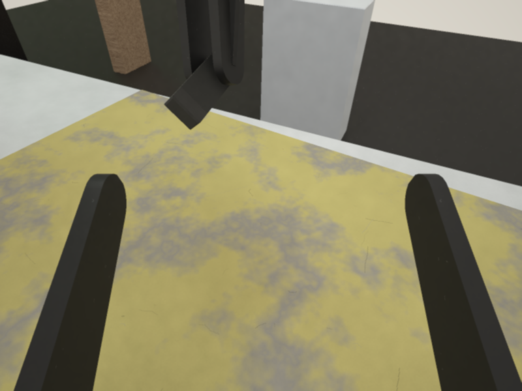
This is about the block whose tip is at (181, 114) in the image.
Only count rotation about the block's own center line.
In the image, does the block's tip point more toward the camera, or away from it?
toward
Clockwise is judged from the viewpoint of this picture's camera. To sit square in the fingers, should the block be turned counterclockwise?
no
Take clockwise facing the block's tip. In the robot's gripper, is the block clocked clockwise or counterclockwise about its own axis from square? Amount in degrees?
24° counterclockwise
